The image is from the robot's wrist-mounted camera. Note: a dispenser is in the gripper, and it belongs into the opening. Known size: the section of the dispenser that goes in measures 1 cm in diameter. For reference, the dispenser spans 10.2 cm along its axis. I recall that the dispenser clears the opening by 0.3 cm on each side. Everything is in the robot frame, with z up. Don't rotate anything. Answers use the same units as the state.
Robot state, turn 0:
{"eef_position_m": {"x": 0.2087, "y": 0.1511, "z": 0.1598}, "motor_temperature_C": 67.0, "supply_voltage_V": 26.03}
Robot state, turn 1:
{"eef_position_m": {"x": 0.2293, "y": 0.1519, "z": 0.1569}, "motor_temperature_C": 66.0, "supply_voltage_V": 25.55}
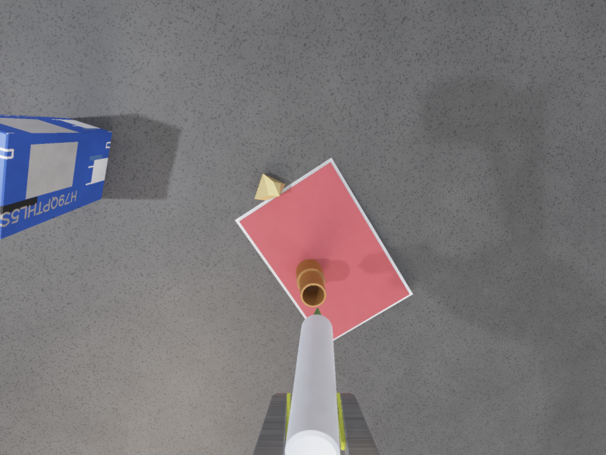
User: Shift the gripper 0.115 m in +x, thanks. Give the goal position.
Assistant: {"x": 0.3443, "y": 0.1519, "z": 0.1569}
